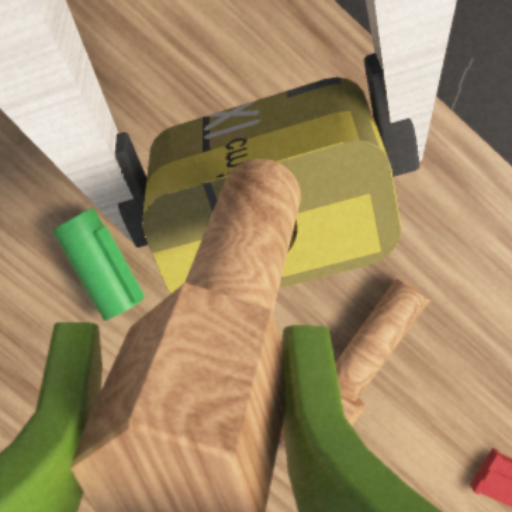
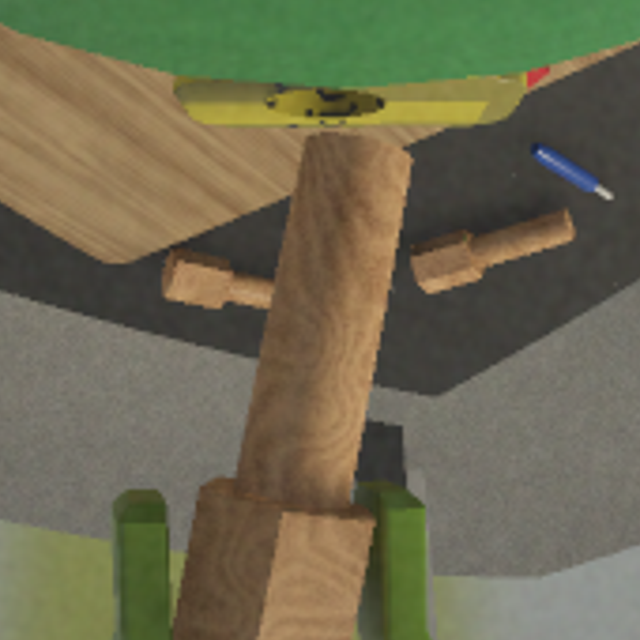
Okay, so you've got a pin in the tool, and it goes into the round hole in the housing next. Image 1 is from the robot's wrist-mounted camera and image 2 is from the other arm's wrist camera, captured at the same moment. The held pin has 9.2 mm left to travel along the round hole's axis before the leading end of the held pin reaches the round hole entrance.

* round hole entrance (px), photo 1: [253, 232]
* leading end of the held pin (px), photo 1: [261, 195]
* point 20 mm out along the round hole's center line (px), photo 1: [258, 292]
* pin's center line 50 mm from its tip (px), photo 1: [202, 379]
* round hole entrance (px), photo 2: [325, 104]
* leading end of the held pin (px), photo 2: [358, 150]
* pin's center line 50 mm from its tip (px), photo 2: [281, 544]
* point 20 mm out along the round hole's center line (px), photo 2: [326, 244]
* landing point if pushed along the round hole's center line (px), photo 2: [357, 80]
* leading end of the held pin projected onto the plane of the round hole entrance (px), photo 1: [258, 170]
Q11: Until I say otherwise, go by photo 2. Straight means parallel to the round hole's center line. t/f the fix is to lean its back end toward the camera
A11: false
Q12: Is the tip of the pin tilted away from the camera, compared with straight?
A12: Yes
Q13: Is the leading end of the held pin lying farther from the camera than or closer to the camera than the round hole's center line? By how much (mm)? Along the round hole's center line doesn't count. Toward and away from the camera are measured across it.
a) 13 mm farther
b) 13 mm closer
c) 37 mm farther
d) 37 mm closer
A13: b
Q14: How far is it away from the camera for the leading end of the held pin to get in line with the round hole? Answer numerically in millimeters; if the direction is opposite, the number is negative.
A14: 13
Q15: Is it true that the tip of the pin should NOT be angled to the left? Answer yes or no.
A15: no
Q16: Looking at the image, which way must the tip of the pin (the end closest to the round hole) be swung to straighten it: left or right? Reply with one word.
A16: left
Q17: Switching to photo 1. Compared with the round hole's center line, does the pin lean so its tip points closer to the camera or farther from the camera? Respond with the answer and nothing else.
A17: farther
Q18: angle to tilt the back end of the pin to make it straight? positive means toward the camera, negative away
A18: -3°
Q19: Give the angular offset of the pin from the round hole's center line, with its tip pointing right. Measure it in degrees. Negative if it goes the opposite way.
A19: 12
